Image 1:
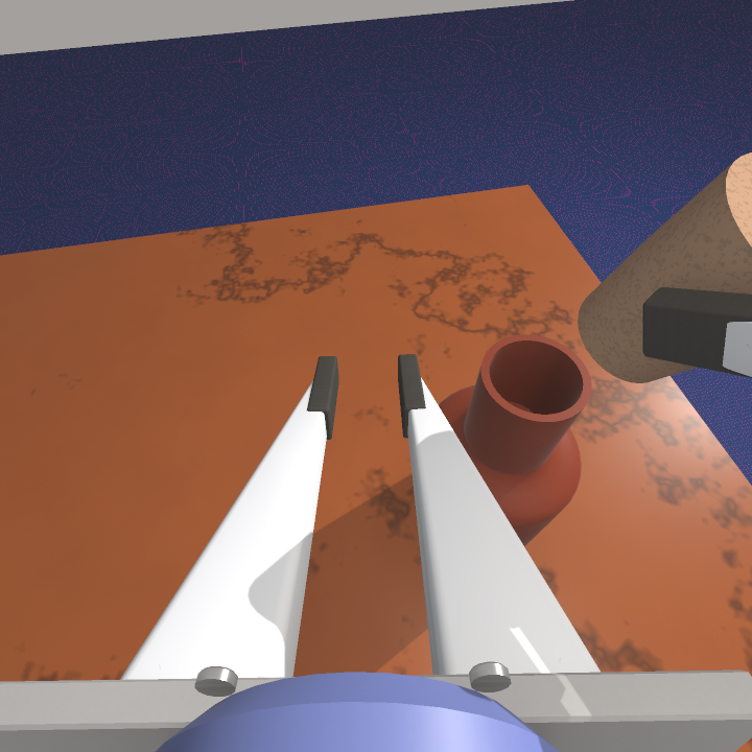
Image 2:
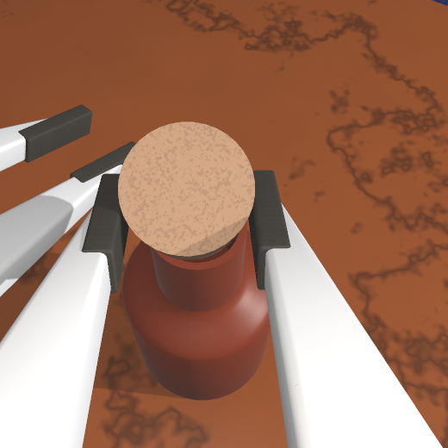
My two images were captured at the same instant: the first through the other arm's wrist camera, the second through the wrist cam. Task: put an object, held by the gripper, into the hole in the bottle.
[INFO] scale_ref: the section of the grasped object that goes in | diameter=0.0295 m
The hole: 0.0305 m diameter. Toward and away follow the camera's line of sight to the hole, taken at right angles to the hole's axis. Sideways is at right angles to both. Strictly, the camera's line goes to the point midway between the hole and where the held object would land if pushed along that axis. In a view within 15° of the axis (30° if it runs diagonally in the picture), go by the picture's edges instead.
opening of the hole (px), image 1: (535, 375)
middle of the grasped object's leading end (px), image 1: (624, 334)
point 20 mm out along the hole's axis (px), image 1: (554, 335)
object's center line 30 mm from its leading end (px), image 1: (746, 262)
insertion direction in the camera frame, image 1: [0.03, 0.58, 0.81]
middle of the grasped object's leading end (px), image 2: (191, 215)
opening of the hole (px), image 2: (197, 223)
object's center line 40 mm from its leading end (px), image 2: (186, 187)
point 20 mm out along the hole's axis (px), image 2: (195, 194)
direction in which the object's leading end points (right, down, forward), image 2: [0.01, 0.18, 0.98]
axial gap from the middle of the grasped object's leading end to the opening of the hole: 35 mm
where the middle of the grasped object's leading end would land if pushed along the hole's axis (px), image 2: (194, 264)
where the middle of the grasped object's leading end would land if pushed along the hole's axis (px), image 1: (575, 406)
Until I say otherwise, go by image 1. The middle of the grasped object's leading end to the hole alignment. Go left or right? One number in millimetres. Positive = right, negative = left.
-15
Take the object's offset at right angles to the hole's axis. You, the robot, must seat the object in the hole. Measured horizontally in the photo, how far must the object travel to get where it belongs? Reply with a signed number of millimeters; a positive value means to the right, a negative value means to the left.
-15 mm
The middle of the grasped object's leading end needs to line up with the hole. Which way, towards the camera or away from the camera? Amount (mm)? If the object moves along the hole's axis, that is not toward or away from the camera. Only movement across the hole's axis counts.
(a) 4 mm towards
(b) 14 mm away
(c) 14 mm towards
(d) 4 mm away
d
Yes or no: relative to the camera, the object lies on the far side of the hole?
No
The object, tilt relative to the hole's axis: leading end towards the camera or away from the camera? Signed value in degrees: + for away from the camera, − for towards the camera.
4
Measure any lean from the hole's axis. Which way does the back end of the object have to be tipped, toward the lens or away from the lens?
Away from the lens
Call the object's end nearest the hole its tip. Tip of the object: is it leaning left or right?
Left.
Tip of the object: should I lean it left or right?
Right.
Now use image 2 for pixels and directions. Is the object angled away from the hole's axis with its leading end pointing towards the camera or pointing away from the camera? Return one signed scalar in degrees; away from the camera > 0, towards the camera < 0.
20
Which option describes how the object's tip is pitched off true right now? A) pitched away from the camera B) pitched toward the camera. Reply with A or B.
A
